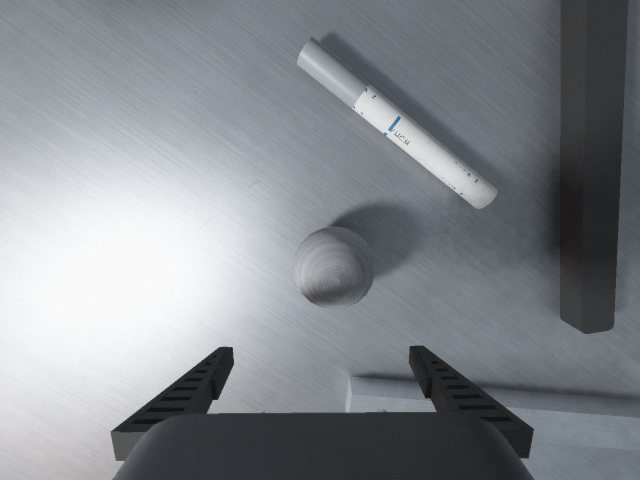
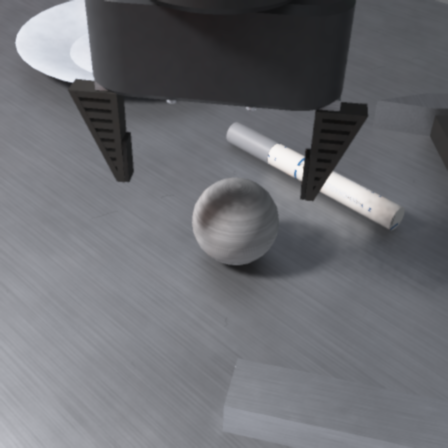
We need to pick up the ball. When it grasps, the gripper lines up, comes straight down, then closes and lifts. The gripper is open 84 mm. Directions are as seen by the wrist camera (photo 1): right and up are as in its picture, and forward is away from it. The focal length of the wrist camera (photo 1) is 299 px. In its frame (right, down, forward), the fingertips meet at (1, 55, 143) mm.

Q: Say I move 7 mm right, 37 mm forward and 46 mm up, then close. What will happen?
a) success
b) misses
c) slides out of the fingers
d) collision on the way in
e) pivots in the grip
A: a

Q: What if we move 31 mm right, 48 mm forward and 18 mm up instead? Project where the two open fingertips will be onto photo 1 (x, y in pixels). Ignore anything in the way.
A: (303, 298) and (434, 297)

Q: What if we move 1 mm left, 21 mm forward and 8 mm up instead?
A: (243, 325) and (395, 323)

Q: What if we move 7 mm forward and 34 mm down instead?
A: (237, 417) and (404, 416)

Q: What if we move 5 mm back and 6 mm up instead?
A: (230, 346) and (412, 344)
